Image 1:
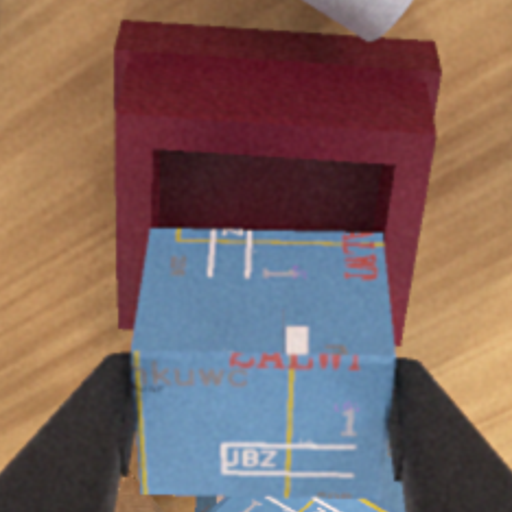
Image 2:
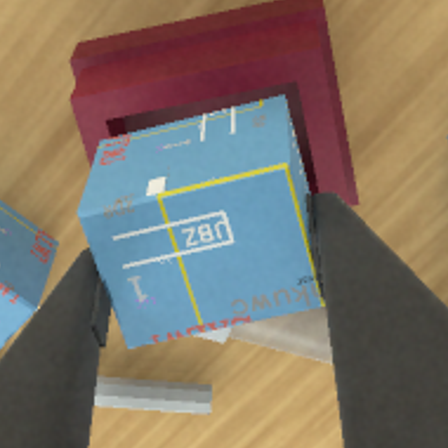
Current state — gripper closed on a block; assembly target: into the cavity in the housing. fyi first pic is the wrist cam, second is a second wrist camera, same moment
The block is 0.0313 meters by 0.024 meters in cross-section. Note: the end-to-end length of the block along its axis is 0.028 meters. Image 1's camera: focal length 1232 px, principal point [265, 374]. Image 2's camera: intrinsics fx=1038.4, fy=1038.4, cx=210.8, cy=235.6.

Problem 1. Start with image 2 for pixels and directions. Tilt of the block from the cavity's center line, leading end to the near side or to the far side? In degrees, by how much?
0°
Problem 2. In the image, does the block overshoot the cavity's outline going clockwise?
No.
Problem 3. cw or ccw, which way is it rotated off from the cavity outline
ccw
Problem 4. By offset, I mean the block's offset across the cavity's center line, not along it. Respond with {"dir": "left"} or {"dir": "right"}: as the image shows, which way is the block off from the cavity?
{"dir": "left"}
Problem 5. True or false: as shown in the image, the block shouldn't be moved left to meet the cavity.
True
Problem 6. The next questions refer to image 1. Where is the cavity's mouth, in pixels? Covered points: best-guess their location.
[267, 237]
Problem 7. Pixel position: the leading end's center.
[265, 300]
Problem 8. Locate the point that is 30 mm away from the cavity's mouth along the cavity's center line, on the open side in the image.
[264, 363]
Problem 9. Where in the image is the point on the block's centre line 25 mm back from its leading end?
[262, 415]
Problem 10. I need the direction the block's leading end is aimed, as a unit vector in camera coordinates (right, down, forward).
[0.01, -0.63, 0.77]
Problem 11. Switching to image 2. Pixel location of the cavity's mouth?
[216, 169]
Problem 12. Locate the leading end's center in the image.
[211, 180]
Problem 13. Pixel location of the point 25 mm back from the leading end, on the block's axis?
[205, 251]
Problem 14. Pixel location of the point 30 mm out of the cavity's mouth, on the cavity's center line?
[212, 251]
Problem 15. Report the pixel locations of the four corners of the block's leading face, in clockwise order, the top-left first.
[105, 141], [281, 97], [313, 218], [146, 257]
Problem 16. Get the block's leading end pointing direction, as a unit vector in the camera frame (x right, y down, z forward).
[0.03, -0.47, 0.88]
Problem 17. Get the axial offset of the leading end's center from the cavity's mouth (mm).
11.3 mm
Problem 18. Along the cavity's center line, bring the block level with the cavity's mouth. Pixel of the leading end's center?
[212, 153]
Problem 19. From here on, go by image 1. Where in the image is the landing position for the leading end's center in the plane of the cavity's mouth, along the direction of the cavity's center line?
[266, 256]
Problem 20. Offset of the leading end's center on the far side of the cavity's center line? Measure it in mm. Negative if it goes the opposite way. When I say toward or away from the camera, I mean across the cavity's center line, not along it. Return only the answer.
3.2
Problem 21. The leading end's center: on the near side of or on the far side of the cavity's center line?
far side
